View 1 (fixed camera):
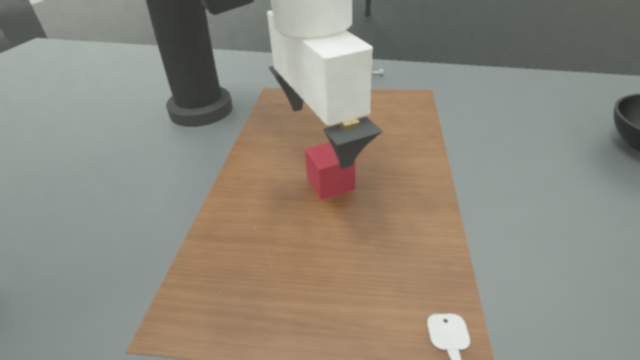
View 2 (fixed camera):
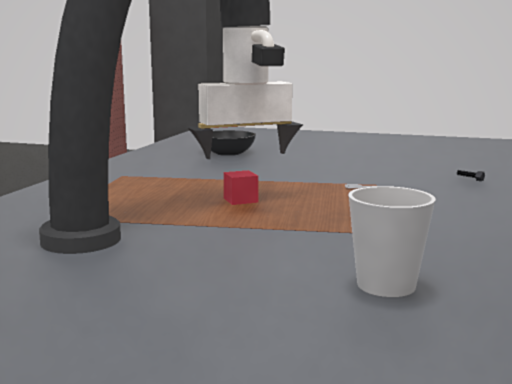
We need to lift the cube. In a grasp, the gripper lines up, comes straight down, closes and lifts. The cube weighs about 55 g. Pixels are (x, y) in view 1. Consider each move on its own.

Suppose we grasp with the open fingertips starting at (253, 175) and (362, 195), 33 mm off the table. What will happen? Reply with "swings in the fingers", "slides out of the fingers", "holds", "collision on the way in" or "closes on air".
closes on air

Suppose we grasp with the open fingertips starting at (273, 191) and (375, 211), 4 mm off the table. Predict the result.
It slips out as the fingers close.

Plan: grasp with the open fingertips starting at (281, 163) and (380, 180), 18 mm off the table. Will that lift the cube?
Yes

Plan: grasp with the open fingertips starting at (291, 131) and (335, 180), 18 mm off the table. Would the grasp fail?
Yes.

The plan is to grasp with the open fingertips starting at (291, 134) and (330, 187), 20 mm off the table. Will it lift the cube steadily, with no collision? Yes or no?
Yes

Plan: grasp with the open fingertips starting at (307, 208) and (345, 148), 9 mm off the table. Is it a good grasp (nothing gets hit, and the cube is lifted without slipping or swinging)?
Yes.

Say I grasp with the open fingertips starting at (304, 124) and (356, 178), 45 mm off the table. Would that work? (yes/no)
no

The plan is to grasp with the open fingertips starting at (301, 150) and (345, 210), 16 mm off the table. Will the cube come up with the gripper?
Yes

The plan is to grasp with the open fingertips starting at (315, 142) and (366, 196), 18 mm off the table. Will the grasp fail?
No

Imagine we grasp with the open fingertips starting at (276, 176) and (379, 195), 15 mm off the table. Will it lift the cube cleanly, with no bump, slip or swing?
No
